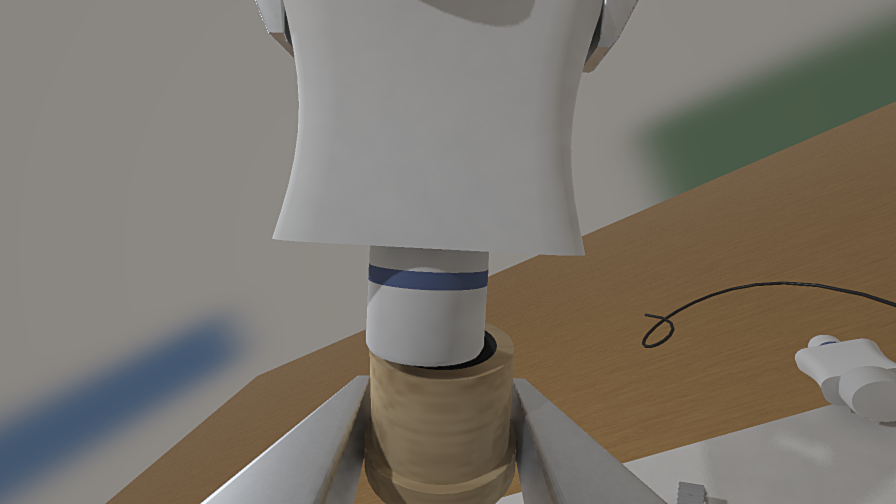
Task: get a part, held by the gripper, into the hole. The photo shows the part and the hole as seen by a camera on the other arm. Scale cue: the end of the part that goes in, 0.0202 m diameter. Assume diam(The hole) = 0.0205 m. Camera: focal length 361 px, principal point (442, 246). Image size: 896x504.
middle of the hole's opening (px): (441, 341)
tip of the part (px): (424, 345)
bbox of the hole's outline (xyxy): [386, 320, 496, 370]
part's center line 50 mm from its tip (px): (440, 50)
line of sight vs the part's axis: 72°
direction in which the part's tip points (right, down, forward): [-0.05, 1.00, 0.04]
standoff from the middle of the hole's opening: 1.6 mm
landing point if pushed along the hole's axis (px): (424, 354)

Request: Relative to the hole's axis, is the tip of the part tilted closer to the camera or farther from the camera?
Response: closer

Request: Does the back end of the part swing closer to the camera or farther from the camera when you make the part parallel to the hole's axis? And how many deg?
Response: closer, 8°

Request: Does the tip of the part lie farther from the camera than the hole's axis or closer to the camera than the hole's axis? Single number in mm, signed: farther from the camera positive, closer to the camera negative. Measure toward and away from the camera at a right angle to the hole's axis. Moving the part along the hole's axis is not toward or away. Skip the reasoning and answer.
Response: -4.9

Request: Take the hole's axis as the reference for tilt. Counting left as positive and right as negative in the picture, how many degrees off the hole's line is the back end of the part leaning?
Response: -2°

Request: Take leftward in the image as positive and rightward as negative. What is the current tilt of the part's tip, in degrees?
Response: 2°
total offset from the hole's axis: 5.8 mm
